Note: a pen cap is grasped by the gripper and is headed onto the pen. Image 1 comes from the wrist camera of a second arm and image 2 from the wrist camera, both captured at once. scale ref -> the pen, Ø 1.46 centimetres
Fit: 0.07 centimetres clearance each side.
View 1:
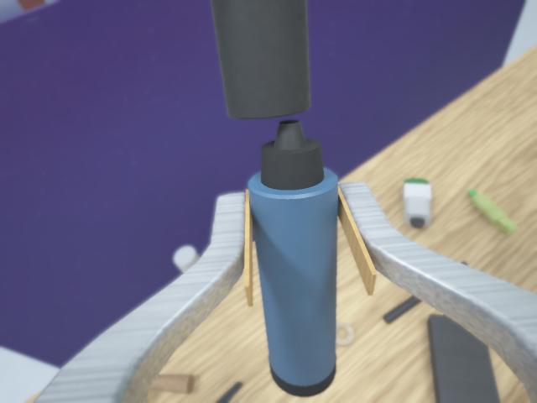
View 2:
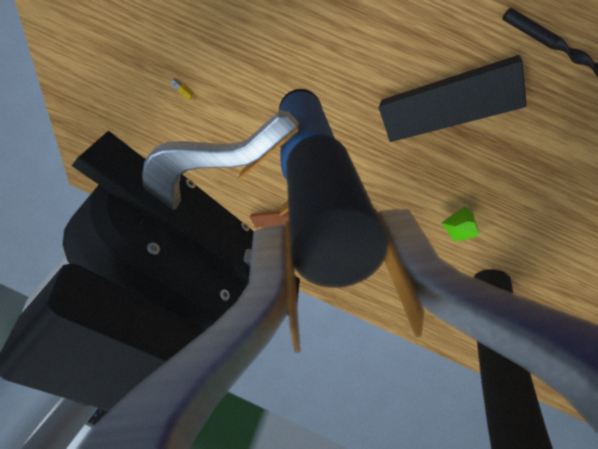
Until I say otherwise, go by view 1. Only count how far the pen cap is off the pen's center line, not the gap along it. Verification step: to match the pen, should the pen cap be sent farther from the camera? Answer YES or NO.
NO
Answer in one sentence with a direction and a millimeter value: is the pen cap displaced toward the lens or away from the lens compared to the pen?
It is displaced 4.1 mm away from the lens.
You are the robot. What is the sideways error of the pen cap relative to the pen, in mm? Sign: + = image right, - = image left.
-4.2 mm
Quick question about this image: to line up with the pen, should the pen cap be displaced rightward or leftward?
It should be displaced rightward.
